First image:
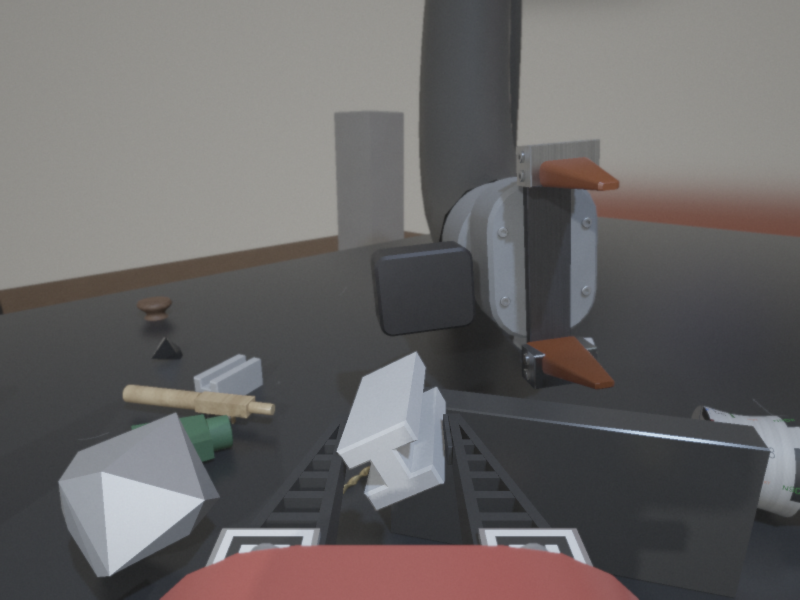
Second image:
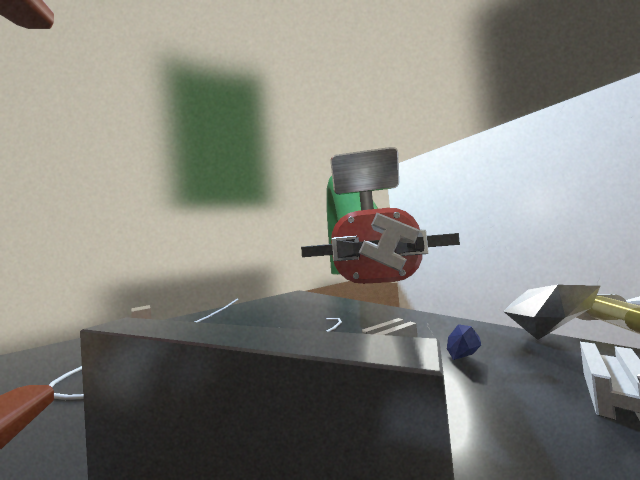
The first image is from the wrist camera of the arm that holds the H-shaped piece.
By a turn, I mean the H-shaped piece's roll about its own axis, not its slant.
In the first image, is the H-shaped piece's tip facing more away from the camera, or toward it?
away
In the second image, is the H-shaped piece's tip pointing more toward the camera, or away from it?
toward
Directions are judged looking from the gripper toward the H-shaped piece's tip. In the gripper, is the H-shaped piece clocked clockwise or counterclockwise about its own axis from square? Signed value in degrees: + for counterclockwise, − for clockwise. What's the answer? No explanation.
29
